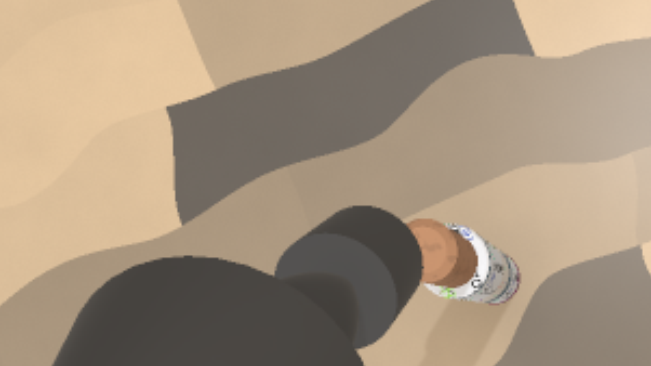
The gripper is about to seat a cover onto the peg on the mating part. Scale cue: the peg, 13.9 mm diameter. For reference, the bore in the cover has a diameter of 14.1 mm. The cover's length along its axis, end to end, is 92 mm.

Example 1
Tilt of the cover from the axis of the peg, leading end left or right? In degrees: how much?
Right, 2 deg

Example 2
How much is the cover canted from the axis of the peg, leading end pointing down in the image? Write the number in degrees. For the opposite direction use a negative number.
-19

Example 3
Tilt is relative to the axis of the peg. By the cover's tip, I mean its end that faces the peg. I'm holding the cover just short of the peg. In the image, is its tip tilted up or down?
Up

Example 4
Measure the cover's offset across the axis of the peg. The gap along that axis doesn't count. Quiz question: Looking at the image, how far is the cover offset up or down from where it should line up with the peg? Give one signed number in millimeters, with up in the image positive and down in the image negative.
-3.1 mm

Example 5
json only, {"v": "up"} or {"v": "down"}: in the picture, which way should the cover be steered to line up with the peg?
{"v": "up"}

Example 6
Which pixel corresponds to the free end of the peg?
(423, 250)

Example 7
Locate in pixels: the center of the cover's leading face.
(370, 259)

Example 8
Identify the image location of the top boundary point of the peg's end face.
(423, 226)

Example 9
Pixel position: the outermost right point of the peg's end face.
(446, 250)

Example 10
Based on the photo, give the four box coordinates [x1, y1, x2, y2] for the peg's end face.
[400, 226, 446, 273]

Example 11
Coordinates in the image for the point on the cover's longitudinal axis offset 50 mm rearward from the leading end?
(275, 354)

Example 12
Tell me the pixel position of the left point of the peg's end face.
(400, 249)

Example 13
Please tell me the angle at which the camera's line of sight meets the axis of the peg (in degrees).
12 deg

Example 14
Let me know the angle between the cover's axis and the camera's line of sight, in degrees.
23 deg

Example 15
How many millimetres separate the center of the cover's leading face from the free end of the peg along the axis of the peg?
Can't tell exactly from nearly end-on: roughly 6 to 25 mm. A look from the side would help.

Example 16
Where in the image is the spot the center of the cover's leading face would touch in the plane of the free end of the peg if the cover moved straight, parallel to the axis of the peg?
(389, 264)
